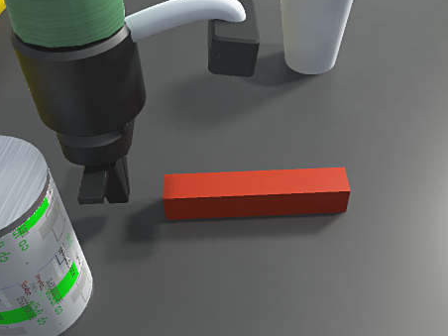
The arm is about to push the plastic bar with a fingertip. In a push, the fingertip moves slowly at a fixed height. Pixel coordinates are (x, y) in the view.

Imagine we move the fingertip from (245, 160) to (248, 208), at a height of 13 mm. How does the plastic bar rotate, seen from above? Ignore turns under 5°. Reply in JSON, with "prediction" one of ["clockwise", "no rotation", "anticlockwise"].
{"prediction": "anticlockwise"}
